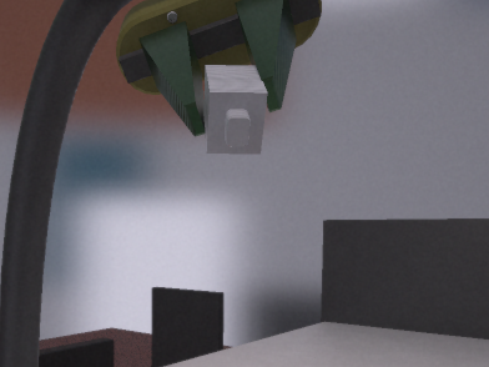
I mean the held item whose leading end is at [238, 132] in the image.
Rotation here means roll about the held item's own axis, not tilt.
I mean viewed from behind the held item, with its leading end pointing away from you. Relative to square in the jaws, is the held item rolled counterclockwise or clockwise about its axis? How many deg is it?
Counterclockwise, 20°
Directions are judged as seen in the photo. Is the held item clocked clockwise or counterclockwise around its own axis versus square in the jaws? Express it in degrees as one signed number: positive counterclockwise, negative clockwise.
-20
